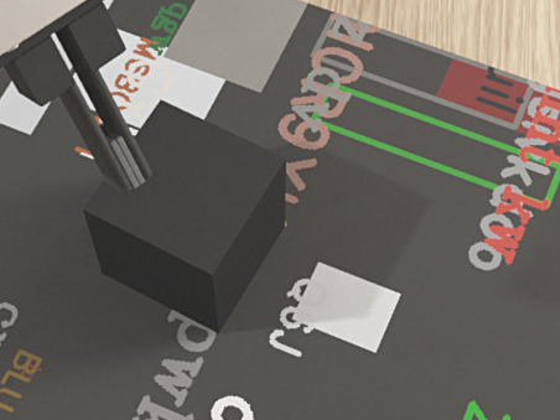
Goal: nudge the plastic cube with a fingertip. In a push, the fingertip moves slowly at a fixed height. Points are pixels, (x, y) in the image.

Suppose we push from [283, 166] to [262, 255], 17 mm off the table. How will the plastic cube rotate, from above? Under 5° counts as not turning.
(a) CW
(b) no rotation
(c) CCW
a
